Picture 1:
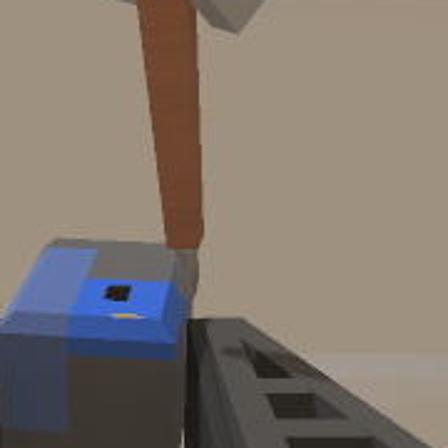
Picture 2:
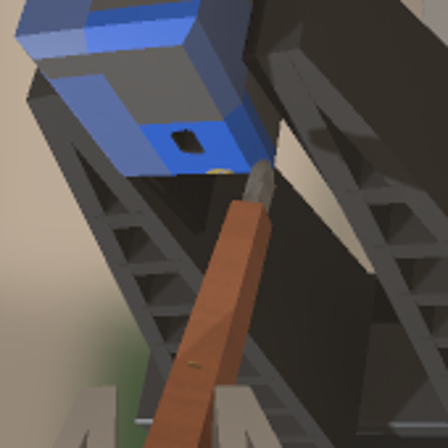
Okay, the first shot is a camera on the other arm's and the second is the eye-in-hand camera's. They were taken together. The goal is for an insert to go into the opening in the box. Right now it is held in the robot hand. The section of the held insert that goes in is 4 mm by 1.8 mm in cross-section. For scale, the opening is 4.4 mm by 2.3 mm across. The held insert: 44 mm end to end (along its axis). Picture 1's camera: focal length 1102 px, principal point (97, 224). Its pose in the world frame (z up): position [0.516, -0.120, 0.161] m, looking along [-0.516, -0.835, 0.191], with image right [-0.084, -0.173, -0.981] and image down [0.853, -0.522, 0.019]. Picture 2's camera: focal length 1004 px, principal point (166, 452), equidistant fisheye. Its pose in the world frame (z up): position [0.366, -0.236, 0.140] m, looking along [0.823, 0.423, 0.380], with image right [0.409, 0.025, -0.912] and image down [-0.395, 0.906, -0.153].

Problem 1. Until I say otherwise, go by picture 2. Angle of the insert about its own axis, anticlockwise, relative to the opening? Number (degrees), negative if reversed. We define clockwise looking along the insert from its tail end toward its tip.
-3
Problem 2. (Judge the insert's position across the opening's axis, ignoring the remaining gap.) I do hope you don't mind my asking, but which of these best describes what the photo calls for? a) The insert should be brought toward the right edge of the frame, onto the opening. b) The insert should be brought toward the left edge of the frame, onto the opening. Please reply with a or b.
b
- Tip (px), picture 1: (189, 295)
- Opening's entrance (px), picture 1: (117, 292)
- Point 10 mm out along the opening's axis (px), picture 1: (117, 203)
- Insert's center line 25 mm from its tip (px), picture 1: (171, 52)
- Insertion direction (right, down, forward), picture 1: [0.01, 0.95, 0.33]
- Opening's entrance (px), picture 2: (187, 142)
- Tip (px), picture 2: (266, 166)
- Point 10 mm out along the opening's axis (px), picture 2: (170, 227)
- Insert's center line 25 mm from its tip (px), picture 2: (201, 388)
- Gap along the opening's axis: 1.3 mm
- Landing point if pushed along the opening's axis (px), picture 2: (267, 155)
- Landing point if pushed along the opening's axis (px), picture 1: (189, 307)
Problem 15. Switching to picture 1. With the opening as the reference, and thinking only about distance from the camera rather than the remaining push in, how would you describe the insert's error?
Closer to the camera than the target
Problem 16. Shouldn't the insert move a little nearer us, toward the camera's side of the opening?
No
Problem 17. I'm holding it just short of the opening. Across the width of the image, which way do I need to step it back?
To the left.
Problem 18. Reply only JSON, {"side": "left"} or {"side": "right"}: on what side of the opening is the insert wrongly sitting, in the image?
{"side": "right"}
